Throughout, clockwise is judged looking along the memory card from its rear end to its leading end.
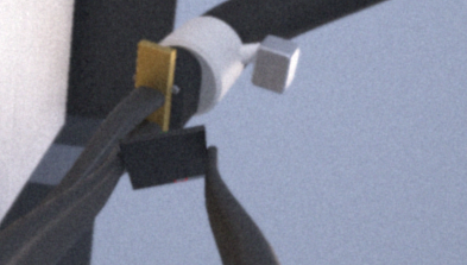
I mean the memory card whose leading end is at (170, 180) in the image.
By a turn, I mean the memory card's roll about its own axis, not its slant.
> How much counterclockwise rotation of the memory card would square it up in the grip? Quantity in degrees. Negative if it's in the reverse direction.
-11
